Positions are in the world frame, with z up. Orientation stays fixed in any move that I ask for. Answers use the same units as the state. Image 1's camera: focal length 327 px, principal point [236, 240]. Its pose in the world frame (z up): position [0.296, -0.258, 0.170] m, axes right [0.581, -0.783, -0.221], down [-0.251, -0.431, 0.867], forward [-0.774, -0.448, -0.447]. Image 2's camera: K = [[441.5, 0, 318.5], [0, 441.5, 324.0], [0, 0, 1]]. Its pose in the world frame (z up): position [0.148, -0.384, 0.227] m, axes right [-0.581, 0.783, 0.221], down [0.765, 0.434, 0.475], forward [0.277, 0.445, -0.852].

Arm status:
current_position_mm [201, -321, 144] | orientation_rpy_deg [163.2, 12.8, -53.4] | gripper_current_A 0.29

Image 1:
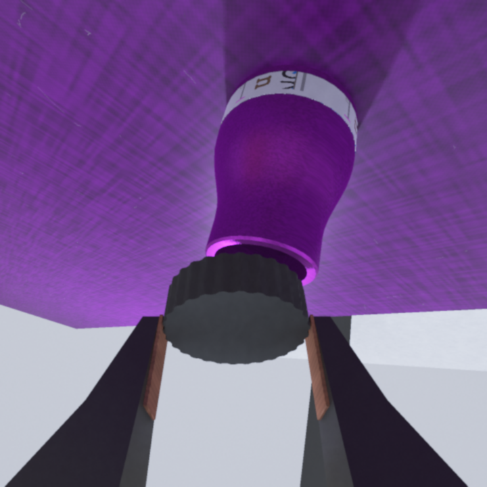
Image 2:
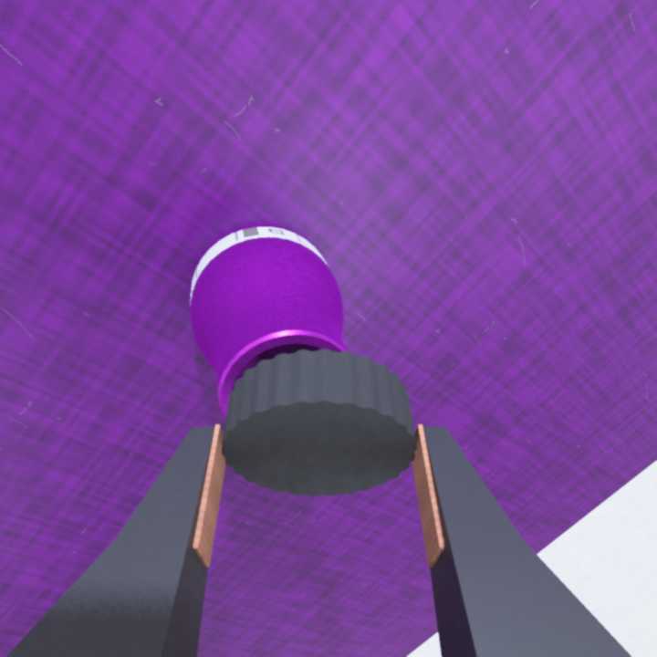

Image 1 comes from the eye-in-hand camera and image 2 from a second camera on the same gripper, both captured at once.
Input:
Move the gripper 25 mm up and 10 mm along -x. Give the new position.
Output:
[191, -321, 169]
